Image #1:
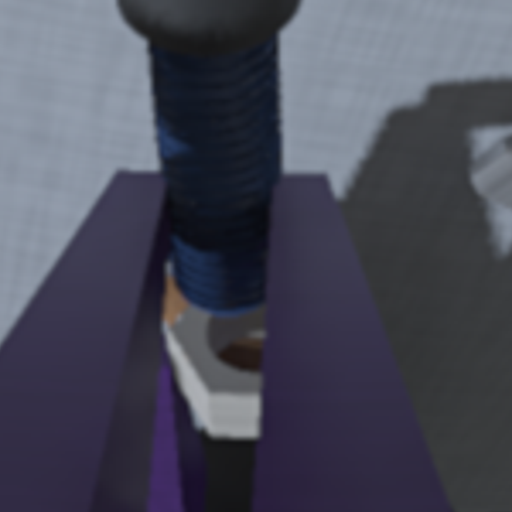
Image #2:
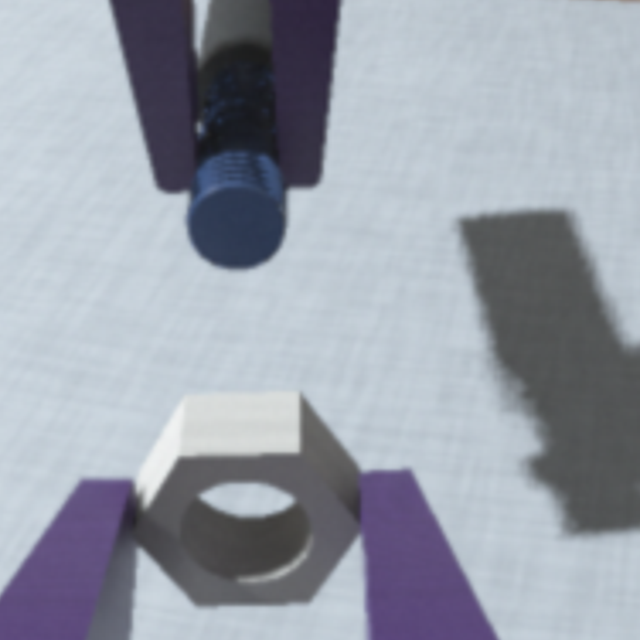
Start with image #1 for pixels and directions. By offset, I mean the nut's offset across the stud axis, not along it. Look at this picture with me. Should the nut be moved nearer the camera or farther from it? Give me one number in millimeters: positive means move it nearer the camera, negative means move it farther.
+12.1 mm

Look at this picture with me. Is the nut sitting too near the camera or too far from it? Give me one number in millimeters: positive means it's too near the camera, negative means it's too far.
-12.1 mm

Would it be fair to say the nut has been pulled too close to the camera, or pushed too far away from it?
pushed

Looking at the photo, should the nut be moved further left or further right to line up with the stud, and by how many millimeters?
Further left, 2.6 mm

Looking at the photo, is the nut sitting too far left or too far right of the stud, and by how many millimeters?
Too far right, 2.6 mm
